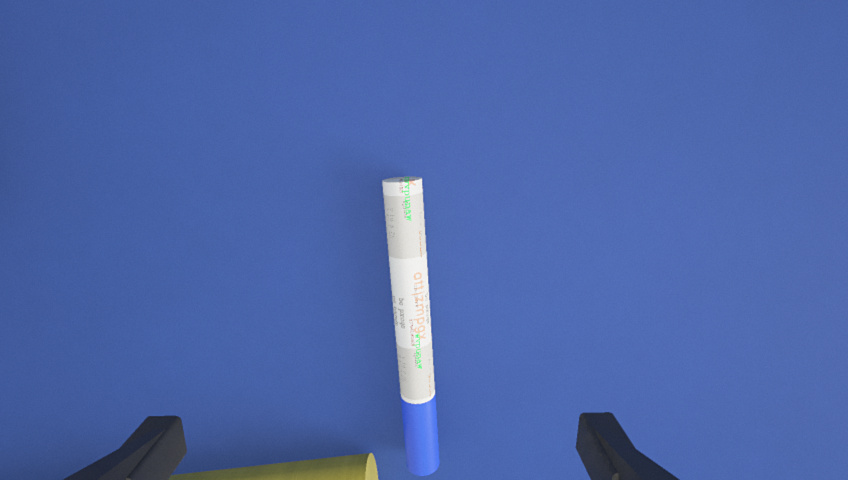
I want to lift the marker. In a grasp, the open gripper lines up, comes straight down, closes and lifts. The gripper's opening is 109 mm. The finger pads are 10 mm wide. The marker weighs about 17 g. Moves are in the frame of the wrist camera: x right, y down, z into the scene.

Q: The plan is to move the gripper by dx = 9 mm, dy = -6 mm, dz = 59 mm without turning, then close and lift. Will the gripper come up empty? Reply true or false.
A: true

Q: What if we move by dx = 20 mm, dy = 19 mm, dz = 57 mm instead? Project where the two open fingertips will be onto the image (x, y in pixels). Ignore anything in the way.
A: (310, 419) and (575, 417)

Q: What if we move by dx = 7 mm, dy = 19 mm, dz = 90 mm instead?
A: (302, 389) and (527, 387)

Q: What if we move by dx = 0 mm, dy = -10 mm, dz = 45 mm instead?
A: (250, 354) and (535, 352)

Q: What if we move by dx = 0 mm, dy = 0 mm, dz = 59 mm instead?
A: (264, 370) and (526, 368)
